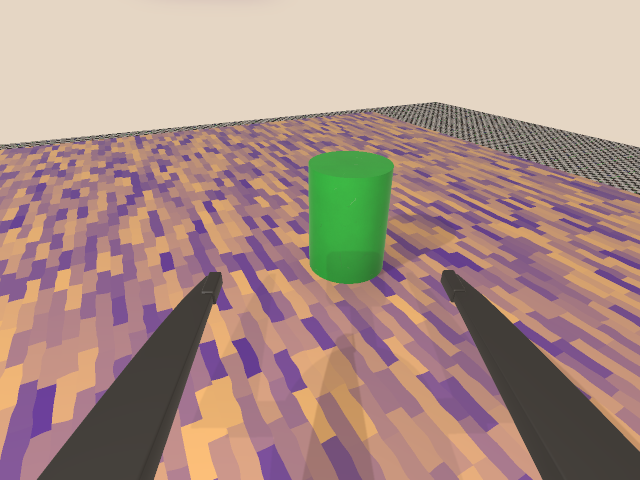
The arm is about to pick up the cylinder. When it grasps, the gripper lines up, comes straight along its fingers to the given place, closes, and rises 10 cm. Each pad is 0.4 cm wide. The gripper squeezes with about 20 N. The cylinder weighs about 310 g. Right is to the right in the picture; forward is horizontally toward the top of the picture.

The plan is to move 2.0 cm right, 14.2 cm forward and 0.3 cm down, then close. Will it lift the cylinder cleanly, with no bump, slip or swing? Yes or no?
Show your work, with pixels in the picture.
Open fingertips: (286, 177) and (415, 177)
Their height above the table: 8.1 cm
Way in: clear.
The fingers overlap it by 3.6 cm from their tips.
Width at the pads: 6.7 cm
Once gripped, the pads press on it head-on.
Weight: about 310 g
Center of mass: (348, 216)
The pads can hold that.
Answer: Yes
